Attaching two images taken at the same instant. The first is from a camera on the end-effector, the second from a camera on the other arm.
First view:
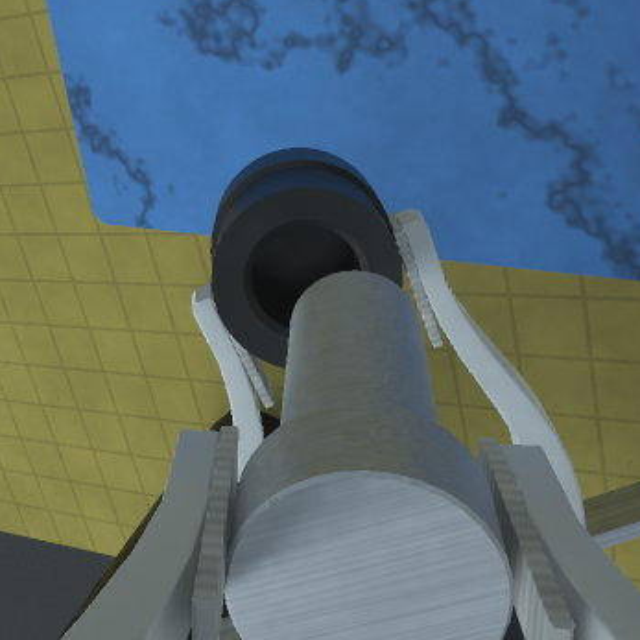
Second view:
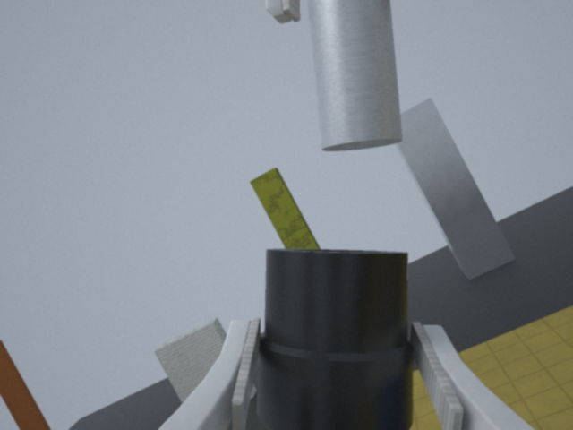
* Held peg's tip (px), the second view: (361,145)
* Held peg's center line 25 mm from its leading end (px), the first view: (358,407)
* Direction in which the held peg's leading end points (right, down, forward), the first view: [0.12, -0.32, 0.94]
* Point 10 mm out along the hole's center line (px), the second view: (336,214)

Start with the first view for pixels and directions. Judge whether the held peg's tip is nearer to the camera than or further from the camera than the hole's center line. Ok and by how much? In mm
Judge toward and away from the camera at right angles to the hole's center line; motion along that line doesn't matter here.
2 mm further

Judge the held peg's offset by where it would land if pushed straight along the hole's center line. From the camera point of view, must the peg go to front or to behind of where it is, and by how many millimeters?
To front, 2 mm

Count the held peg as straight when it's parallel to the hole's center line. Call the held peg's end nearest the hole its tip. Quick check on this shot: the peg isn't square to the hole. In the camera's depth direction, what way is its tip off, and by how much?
Toward the camera, 6°

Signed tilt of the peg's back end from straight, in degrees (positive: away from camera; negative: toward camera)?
+6°
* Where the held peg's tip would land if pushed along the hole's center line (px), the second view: (360,251)
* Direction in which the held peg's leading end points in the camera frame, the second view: [0.10, 0.99, 0.03]
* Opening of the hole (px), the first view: (306,280)
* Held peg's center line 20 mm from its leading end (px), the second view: (354,72)
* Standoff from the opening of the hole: 29 mm
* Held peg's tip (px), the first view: (354,329)
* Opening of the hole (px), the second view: (335,250)
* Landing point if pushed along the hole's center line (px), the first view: (340,281)

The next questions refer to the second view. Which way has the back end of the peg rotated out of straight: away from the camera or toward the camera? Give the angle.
Toward the camera, 6°

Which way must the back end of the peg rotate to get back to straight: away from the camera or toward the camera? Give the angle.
Away from the camera, 6°
